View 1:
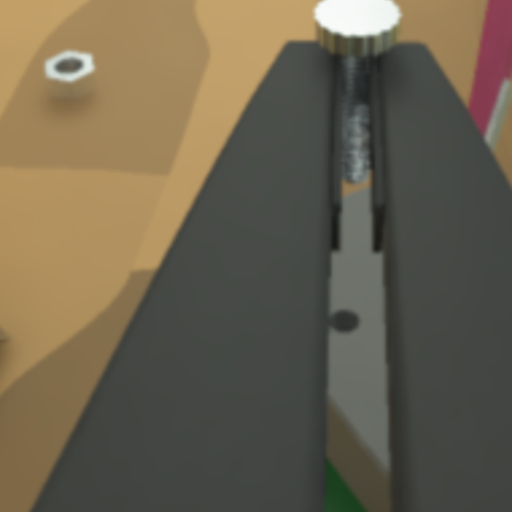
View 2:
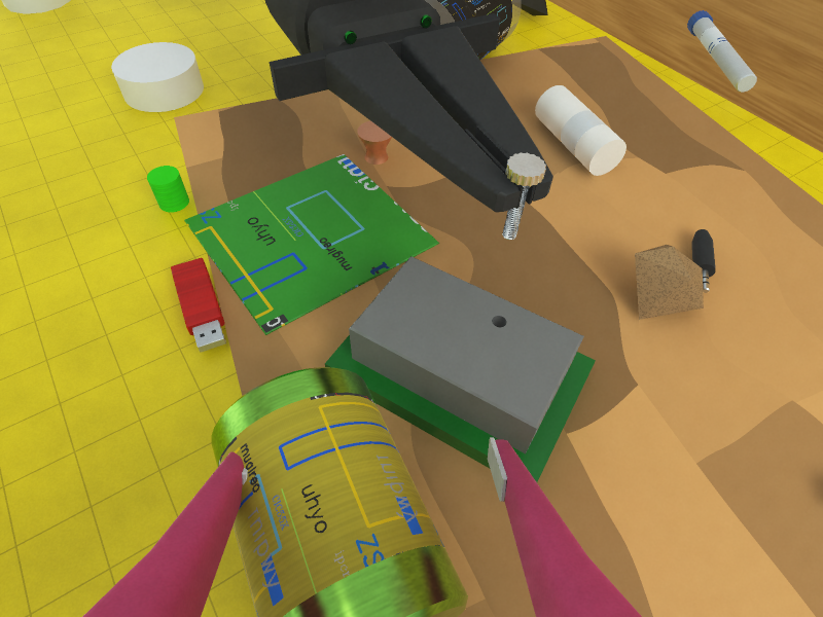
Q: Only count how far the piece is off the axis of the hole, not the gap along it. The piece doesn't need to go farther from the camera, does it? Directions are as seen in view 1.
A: Yes, it does.
